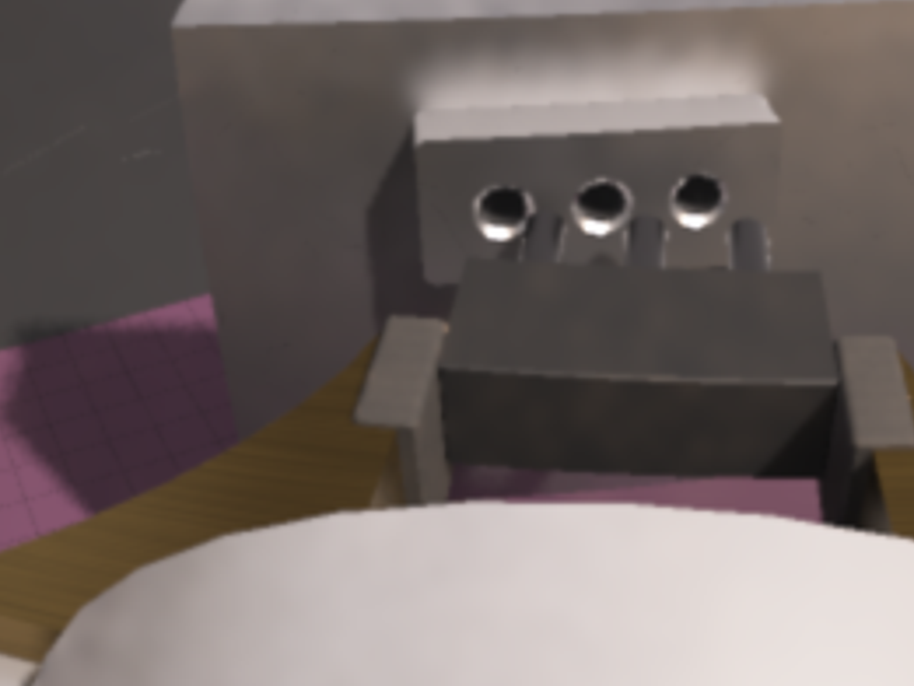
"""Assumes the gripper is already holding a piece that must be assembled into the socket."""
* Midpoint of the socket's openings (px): (602, 206)
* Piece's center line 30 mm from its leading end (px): (637, 393)
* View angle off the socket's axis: 31.3 degrees
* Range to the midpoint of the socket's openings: 14.8 cm
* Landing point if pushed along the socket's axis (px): (639, 210)

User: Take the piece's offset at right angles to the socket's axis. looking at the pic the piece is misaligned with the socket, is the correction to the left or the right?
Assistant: to the left

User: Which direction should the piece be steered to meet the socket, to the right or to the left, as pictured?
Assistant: It should be steered to the left.

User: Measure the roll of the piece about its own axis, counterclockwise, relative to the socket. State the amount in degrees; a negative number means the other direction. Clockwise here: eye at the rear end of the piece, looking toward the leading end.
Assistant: -0.3

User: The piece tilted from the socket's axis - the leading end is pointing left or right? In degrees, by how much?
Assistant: Right, 11.6 degrees

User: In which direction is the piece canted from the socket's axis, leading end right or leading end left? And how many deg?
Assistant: Right, 11.6 degrees

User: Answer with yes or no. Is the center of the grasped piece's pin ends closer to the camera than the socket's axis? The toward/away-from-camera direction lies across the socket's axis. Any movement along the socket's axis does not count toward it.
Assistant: No

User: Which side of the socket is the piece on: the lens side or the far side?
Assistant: the far side
